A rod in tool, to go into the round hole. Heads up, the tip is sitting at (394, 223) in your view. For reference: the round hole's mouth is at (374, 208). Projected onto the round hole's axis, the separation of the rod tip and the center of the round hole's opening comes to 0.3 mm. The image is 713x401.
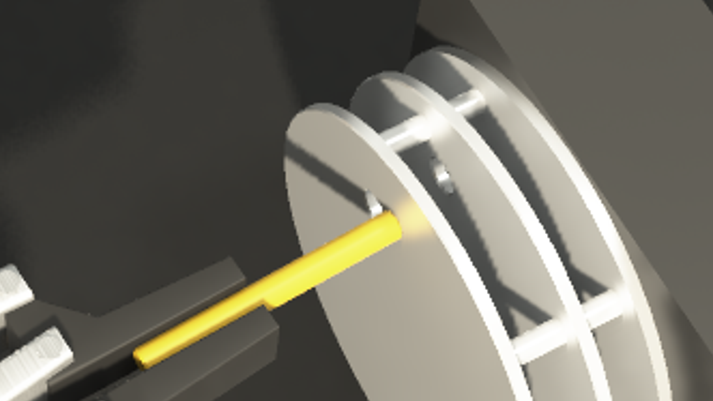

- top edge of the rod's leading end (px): (388, 211)
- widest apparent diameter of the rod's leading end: 27 px
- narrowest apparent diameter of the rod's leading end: 9 px
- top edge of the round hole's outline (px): (365, 191)
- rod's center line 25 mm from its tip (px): (280, 286)
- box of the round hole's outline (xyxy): [364, 191, 384, 226]
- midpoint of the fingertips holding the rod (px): (253, 307)
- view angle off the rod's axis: 71°
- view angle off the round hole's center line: 73°
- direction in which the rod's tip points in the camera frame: [0.84, -0.47, 0.25]
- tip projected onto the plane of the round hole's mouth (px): (395, 222)
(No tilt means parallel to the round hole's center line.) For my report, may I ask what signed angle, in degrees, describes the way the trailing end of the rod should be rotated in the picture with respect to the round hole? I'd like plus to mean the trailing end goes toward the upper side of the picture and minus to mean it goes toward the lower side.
+3°
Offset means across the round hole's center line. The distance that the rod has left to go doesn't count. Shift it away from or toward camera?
Away
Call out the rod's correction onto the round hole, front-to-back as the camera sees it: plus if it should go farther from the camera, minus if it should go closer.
+8.4 mm
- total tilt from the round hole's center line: 3°
